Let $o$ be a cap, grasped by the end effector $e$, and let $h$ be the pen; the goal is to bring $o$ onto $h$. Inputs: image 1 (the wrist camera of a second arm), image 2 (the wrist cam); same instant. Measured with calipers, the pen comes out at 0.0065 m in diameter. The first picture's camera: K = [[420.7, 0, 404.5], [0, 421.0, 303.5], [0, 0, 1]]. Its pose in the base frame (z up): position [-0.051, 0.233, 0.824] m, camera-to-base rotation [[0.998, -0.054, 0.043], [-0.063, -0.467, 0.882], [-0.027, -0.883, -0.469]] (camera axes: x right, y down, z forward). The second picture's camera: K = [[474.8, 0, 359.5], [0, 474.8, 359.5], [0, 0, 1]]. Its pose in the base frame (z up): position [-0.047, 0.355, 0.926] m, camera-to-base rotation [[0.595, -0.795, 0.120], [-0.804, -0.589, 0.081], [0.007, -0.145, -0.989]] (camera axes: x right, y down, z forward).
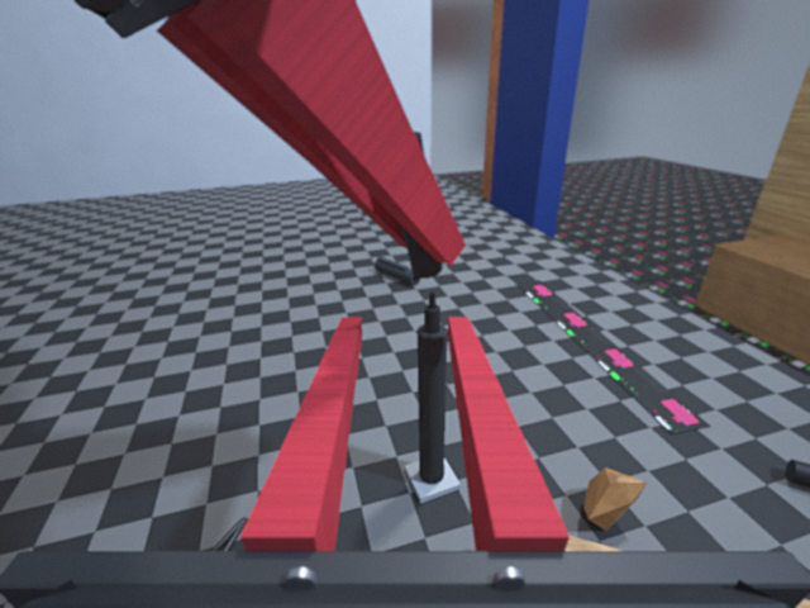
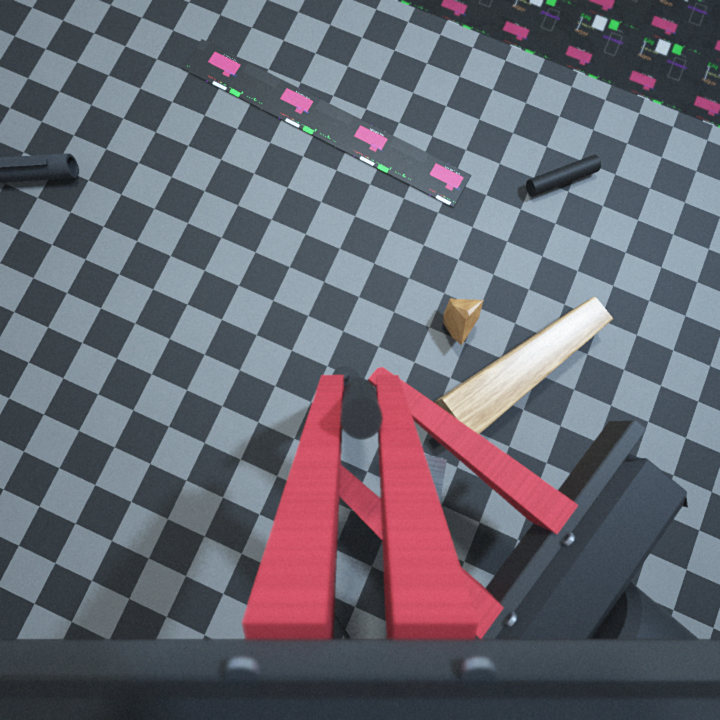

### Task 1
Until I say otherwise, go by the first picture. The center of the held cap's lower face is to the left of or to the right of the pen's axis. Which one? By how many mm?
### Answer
left, 1.7 mm
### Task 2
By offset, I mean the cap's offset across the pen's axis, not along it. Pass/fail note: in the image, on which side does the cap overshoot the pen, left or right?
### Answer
Left
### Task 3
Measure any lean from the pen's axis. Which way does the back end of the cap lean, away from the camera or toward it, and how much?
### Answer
Toward the camera, 9 degrees.
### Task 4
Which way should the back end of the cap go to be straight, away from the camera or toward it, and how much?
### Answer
Away from the camera, 9 degrees.
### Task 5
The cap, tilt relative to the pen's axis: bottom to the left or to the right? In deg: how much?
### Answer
right, 9°
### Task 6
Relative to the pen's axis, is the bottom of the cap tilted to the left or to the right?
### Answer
right
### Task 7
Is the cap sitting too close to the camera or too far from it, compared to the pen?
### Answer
Too close
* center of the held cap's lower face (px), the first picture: [427, 270]
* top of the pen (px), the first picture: [432, 292]
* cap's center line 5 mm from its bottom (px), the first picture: [424, 257]
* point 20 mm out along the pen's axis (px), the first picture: [432, 239]
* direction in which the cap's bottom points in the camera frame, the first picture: [0.19, 0.79, 0.58]
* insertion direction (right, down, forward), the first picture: [0.03, 0.88, 0.47]
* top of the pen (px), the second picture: [344, 375]
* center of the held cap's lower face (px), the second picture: [359, 393]
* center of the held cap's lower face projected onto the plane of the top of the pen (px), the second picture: [359, 395]
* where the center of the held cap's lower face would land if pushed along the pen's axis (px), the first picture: [427, 303]
